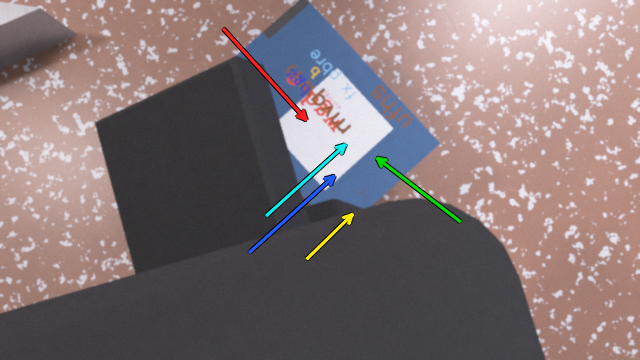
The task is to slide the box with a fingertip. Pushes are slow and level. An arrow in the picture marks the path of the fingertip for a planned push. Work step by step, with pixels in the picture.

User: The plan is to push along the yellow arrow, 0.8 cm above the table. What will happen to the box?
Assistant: Center of mass: (321, 128)
Path: (307, 258) to (351, 214)
Looking along the push, its line passes 3.3 cm right of the center of mass.
Pushing on the right turns it counterclockwise.
Answer: It slides, and turns counterclockwise by about 20° (seen from above).
